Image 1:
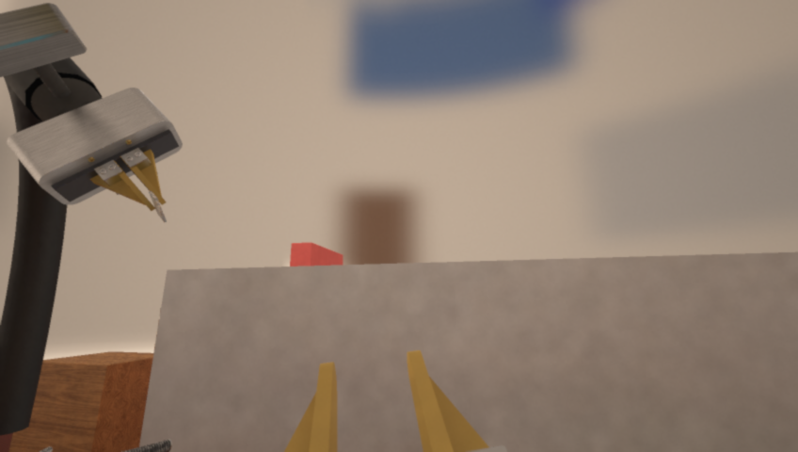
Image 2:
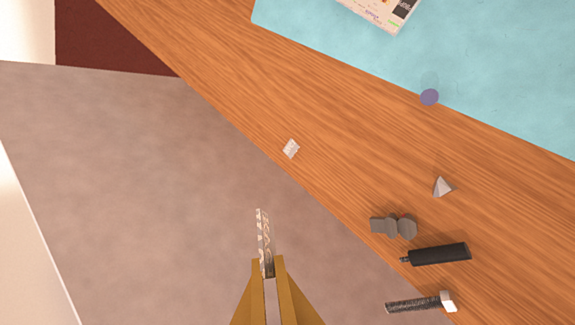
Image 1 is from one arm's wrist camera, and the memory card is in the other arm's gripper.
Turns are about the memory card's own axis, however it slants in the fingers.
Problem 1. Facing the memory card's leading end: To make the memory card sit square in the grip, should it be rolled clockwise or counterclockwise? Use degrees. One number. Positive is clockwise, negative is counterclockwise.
-16
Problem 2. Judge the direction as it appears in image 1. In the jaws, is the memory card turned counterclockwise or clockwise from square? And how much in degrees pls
16° clockwise
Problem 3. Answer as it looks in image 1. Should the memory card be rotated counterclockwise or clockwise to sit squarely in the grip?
counterclockwise
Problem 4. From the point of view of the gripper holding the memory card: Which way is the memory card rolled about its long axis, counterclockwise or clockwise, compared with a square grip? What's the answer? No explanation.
counterclockwise
